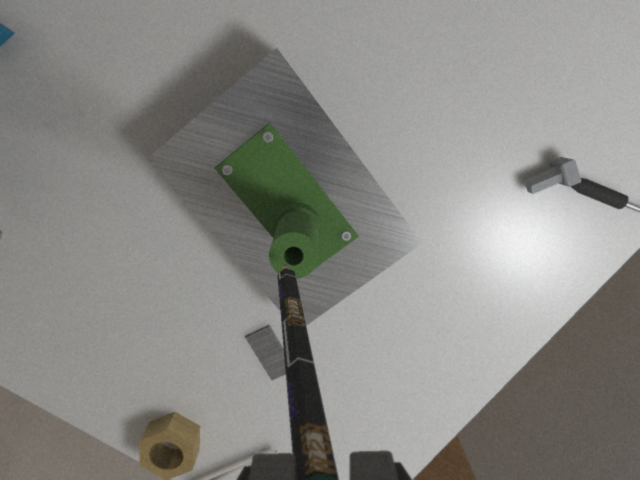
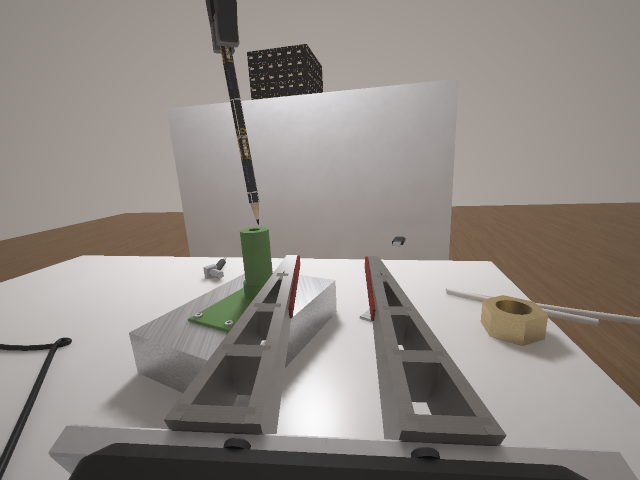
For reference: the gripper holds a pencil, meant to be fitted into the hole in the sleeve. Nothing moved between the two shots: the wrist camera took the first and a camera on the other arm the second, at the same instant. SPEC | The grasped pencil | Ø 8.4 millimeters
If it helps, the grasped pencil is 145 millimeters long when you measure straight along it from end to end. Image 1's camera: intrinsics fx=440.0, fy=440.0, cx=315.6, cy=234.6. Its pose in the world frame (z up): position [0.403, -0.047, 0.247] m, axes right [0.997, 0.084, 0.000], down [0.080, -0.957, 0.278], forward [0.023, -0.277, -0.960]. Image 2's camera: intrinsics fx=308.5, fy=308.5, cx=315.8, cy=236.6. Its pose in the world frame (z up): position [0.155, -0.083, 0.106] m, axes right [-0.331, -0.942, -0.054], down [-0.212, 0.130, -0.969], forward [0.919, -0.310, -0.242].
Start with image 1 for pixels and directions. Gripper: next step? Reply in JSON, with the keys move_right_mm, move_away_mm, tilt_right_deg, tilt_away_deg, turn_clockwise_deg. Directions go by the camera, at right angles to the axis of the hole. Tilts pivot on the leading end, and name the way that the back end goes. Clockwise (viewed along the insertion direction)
{"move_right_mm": 3.1, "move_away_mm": -3.6, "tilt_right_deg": -6, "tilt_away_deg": 4, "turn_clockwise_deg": 0}
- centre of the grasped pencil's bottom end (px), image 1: (285, 265)
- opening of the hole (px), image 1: (293, 256)
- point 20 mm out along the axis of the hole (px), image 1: (291, 271)
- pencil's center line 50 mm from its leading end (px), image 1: (291, 307)
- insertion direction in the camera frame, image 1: [0.00, -0.28, 0.96]
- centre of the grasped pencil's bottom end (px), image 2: (258, 224)
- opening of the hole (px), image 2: (254, 229)
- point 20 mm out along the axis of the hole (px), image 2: (251, 204)
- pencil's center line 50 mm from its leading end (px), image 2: (246, 160)
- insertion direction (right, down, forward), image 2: [0.05, 0.97, 0.24]
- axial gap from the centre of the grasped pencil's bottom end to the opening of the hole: 4.3 mm
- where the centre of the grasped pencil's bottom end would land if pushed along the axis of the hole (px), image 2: (259, 230)
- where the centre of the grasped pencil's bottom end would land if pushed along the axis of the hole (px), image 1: (285, 262)
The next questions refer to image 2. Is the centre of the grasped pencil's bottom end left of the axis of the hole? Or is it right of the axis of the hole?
right
